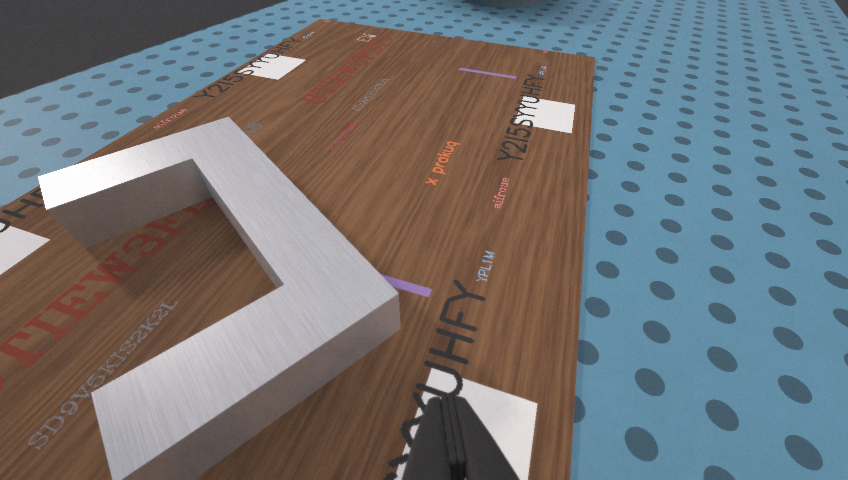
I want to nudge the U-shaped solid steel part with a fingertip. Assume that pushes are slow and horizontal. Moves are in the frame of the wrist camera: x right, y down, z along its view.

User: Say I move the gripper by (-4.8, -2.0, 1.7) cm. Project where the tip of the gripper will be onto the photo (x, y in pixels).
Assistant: (307, 325)

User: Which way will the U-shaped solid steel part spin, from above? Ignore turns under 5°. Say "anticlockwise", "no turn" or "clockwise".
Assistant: no turn
